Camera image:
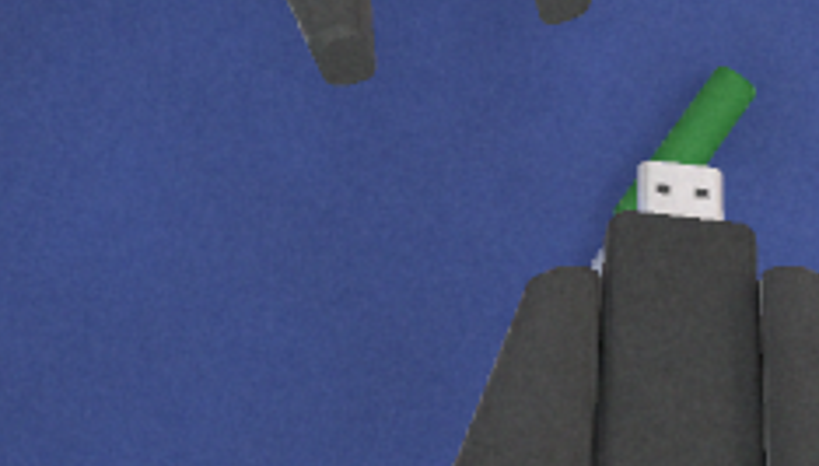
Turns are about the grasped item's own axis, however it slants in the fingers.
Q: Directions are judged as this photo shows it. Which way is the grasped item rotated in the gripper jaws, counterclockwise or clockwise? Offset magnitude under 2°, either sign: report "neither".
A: clockwise
